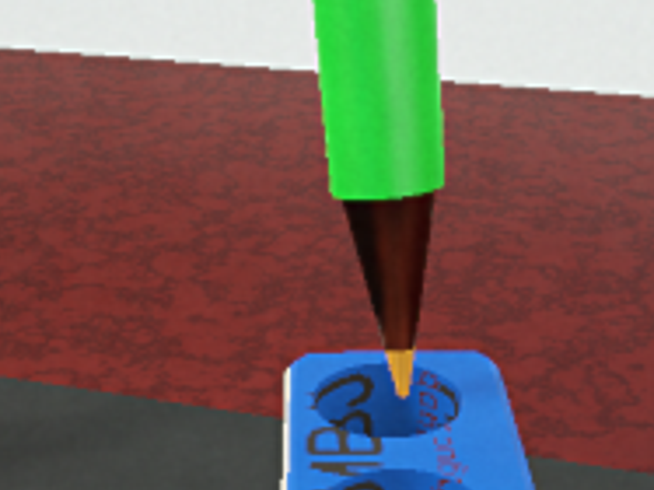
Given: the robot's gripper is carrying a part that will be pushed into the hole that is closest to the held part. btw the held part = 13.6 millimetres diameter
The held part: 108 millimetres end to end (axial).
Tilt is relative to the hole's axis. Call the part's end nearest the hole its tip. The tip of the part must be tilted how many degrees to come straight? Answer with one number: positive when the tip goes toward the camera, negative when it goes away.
-9.1°
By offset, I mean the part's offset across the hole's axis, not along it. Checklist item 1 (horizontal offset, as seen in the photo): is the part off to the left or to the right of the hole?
Right
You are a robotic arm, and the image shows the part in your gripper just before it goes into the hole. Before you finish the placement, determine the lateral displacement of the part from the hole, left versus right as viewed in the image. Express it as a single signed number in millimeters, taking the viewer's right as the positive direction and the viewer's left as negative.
+2 mm
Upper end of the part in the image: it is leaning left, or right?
left
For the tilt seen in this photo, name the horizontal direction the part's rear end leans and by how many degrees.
Left, 6.3°
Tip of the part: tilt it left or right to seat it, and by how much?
Left by 6.3°
